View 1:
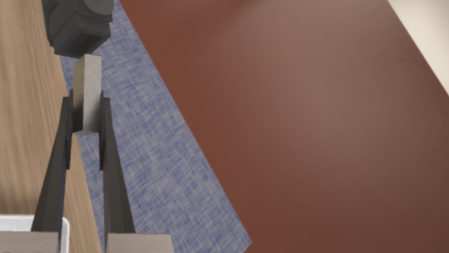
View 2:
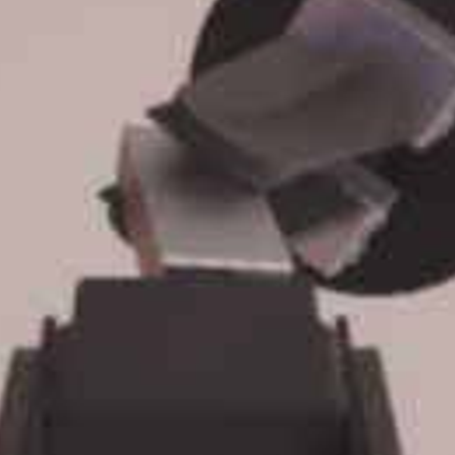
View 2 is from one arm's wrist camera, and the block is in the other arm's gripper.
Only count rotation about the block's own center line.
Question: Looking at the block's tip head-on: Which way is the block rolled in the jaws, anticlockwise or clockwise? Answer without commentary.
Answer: anticlockwise

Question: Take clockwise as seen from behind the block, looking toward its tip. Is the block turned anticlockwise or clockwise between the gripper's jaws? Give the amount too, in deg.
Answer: clockwise, 20.0°
